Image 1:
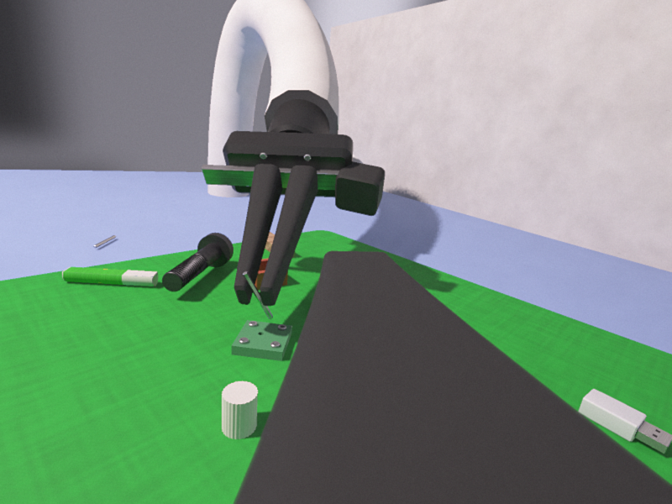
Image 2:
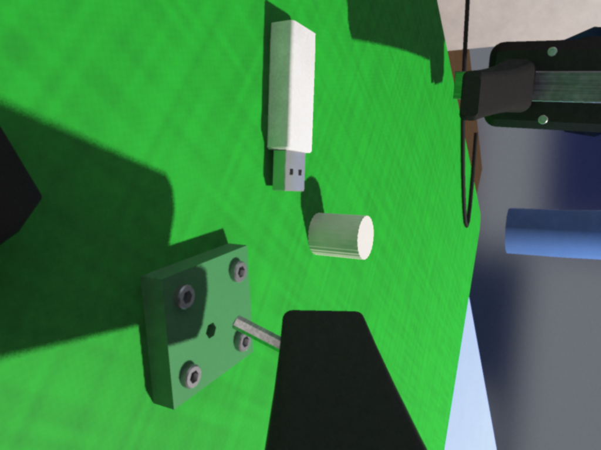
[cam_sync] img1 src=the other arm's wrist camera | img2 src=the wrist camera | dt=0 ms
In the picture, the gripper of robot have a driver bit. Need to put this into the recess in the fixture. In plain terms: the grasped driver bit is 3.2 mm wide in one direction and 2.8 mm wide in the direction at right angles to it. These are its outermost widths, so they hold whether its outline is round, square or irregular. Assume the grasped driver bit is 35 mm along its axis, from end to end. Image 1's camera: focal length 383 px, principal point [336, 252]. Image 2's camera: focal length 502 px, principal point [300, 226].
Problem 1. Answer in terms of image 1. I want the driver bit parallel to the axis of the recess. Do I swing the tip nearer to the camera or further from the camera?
Nearer
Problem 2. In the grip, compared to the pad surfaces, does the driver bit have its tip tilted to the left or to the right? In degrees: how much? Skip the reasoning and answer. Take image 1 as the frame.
Right, 21°
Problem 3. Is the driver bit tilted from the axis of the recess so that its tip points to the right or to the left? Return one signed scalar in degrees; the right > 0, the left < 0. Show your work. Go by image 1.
Tip at [271, 317]
30 mm back along its center line: [249, 280]
If it were straight, that would be at [273, 273]
The difference has a component of 23.9 px to the left
At about 1.73 px/mm, that's 23.9 / 1.73 = 13.8 mm
Its back end leans asin(13.8 / 30) = 27° that way, so its tip points to the right
=> 27
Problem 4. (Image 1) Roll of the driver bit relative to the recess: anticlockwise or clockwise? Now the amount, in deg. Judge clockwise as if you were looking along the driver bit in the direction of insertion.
0°
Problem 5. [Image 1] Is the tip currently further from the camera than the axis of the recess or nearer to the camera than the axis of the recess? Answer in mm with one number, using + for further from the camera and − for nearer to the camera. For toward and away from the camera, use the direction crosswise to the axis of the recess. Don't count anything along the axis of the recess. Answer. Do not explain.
2.1
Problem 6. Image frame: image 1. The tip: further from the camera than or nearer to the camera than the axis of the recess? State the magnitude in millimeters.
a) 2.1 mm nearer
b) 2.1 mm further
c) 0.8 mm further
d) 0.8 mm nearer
b
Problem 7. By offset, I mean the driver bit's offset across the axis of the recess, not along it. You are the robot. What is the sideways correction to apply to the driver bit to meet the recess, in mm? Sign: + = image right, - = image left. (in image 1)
-5.8 mm
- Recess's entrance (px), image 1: [260, 333]
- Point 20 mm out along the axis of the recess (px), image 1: [262, 304]
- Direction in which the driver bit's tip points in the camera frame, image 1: [0.35, 0.81, 0.47]
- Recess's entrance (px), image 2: [211, 330]
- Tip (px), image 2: [235, 321]
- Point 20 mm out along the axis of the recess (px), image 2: [283, 345]
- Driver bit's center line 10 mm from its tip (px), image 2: [275, 342]
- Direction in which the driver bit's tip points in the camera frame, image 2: [-0.89, -0.43, 0.14]
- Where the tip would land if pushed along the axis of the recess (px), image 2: [200, 314]
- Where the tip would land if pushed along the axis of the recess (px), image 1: [270, 331]
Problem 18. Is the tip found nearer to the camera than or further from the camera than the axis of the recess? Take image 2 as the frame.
Nearer
